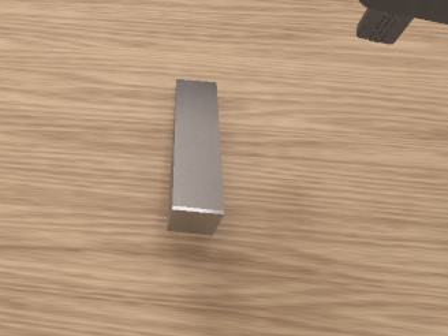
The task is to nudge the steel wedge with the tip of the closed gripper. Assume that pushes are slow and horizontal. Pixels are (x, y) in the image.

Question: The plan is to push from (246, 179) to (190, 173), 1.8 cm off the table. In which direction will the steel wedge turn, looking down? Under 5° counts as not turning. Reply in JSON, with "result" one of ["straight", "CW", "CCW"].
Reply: {"result": "CW"}
